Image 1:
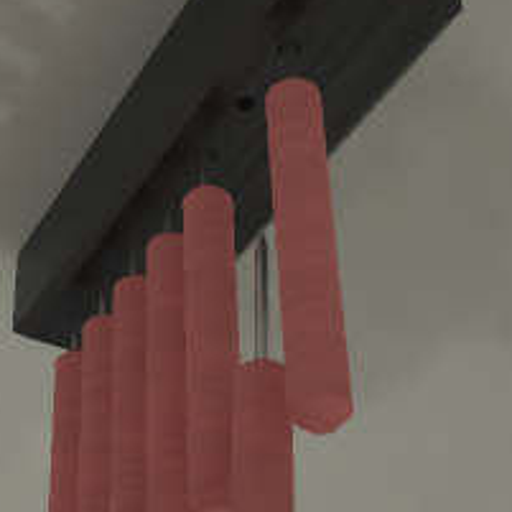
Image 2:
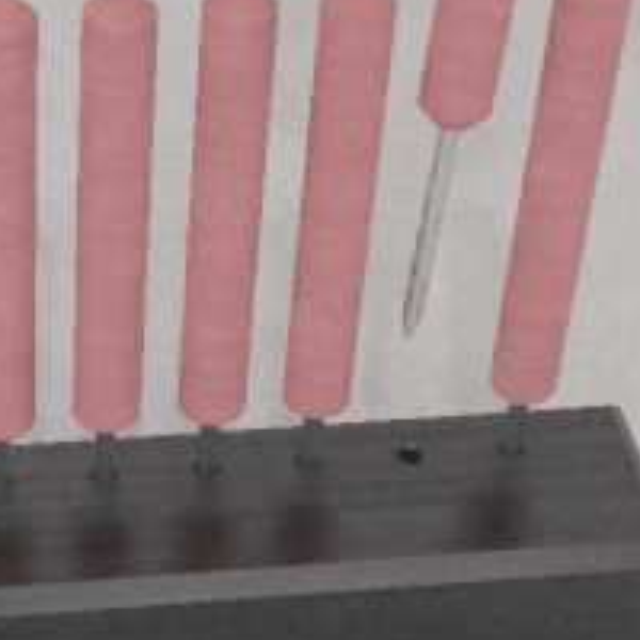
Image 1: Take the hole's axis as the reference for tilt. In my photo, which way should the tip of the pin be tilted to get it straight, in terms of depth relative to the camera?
Toward the camera
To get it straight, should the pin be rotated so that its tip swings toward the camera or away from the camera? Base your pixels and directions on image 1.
Toward the camera
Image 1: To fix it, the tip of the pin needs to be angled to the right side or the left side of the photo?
It needs to be angled to the left side.
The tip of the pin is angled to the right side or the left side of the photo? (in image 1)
It is angled to the right side.
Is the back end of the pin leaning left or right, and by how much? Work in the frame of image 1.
Left, 3°
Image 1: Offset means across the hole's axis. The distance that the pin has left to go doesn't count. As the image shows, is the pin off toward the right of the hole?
Yes
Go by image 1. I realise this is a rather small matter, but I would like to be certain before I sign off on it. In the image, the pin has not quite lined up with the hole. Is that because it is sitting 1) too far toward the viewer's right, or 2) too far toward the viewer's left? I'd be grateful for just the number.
1
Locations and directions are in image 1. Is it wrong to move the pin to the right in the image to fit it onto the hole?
Yes
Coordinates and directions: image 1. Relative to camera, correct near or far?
Near
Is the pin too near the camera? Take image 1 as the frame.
No
